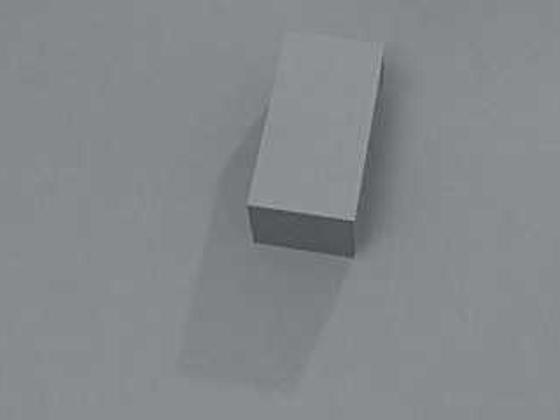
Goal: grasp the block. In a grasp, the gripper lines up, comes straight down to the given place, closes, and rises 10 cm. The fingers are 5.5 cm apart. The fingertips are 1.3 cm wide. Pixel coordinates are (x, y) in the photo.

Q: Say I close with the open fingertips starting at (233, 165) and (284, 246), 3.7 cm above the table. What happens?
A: It slips out of the fingers as they lift.
